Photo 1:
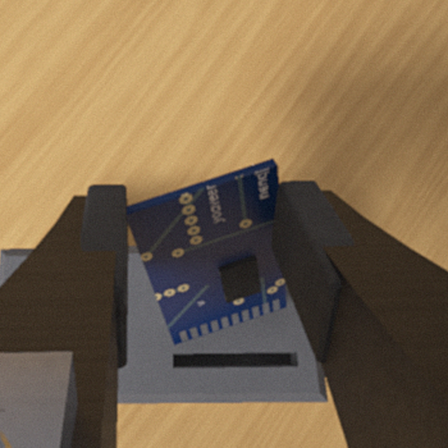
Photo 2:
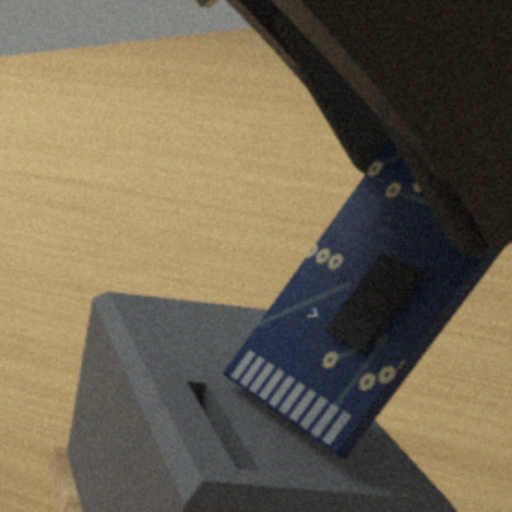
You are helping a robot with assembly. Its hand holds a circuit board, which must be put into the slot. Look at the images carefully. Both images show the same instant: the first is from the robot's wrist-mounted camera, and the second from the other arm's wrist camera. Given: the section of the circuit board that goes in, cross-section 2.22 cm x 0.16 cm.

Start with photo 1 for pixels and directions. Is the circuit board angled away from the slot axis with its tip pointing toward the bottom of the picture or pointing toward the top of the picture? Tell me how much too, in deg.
down, 27 deg
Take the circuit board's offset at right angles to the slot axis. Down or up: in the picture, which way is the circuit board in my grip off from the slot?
up
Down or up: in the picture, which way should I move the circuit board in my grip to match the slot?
down
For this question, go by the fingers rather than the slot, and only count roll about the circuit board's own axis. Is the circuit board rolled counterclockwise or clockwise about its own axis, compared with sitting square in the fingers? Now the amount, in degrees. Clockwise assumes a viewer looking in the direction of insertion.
counterclockwise, 12 deg
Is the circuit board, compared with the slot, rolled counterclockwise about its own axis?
yes
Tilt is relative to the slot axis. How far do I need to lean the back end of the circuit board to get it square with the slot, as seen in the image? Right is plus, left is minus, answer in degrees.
9°
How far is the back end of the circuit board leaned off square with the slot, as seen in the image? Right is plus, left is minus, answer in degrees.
-9°
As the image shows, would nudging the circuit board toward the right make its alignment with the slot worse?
No
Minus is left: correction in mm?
1 mm
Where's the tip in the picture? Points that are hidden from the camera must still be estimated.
(229, 322)
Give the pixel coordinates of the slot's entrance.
(234, 360)
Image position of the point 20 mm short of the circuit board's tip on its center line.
(216, 262)
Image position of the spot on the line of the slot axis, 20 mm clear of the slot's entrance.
(249, 369)
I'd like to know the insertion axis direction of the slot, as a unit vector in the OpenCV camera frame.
[0.06, 0.35, 0.93]
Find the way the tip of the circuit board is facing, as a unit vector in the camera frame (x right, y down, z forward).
[0.22, 0.74, 0.64]
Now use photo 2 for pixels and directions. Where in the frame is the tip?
(278, 413)
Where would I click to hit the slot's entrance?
(220, 422)
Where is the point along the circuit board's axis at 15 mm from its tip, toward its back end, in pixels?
(363, 299)
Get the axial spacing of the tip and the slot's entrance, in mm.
1 mm
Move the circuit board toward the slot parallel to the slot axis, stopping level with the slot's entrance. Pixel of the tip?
(275, 425)
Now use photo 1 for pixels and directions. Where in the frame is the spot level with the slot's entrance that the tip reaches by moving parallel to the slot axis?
(228, 322)
